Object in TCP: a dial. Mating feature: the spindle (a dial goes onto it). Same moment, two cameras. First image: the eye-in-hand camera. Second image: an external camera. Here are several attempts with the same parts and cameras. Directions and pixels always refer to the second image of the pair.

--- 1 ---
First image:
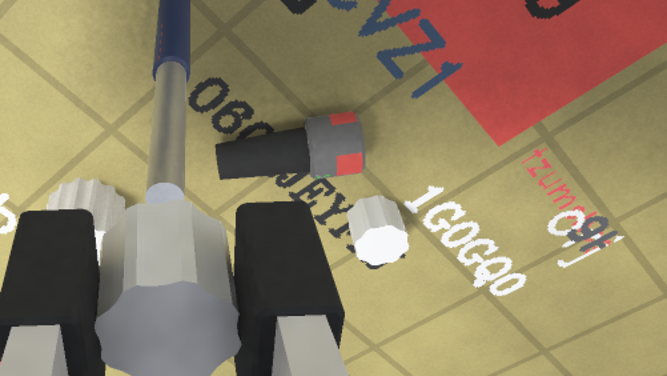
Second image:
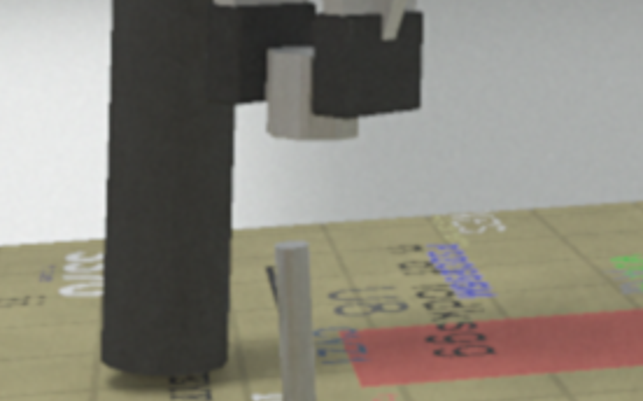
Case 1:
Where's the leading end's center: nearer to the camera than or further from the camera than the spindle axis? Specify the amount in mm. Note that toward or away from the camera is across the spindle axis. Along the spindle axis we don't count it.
4.3 mm further
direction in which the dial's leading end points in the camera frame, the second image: [-0.03, 1.00, 0.04]
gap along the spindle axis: 19.0 mm

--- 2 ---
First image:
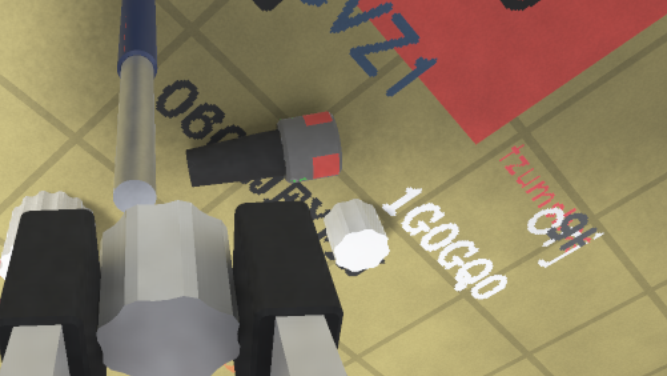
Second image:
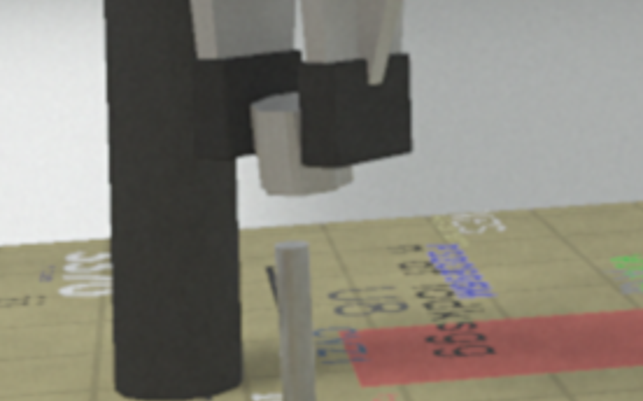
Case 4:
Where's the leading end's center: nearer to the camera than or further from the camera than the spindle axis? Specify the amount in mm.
2.6 mm nearer
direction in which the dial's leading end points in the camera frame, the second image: [0.10, 0.99, 0.12]
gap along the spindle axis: 11.1 mm

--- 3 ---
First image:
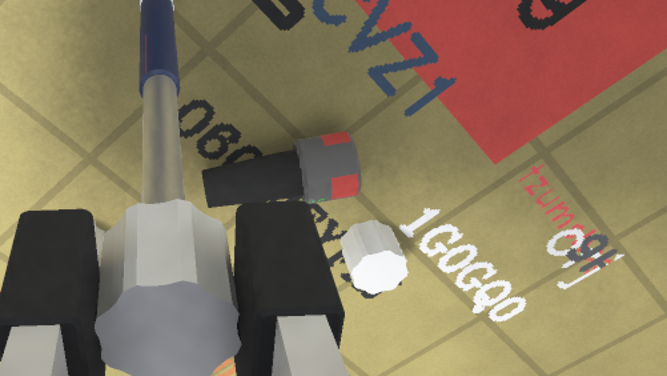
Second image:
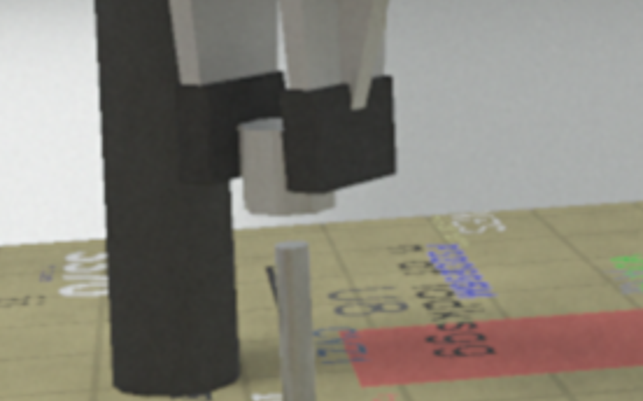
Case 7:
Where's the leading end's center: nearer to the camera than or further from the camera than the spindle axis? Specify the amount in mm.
0.0 mm
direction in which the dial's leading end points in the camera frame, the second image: [0.05, 1.00, 0.05]
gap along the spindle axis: 6.6 mm

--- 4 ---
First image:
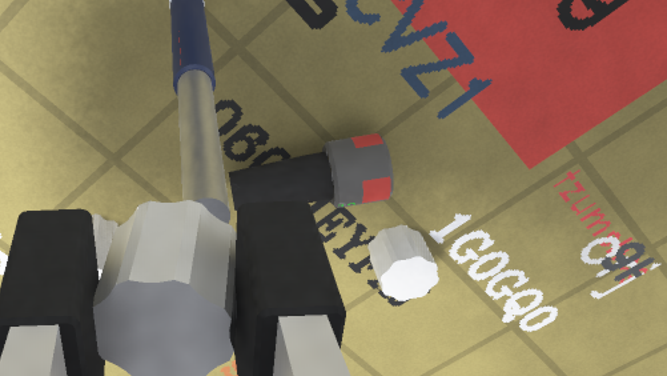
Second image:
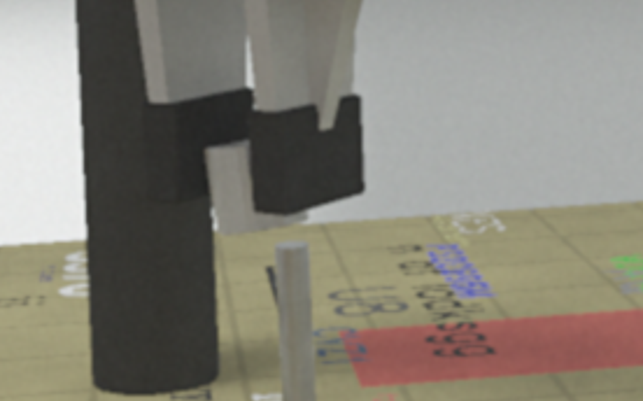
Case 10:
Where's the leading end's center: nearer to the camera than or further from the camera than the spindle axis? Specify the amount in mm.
0.5 mm further
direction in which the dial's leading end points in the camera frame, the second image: [0.15, 0.99, -0.04]
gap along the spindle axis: 3.4 mm

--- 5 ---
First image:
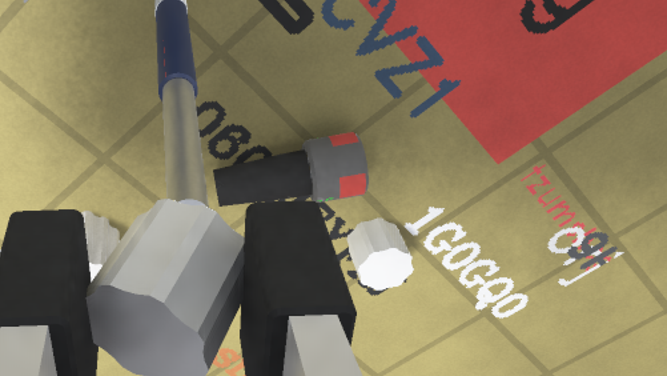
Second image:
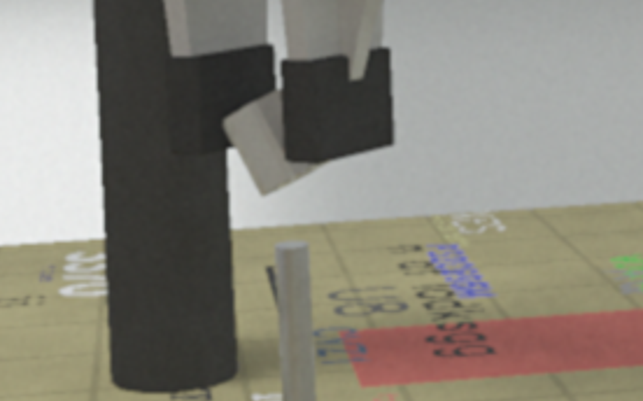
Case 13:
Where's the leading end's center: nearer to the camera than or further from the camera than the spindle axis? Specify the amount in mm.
2.7 mm further
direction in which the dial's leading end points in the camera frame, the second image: [0.47, 0.87, -0.13]
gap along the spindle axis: 11.9 mm
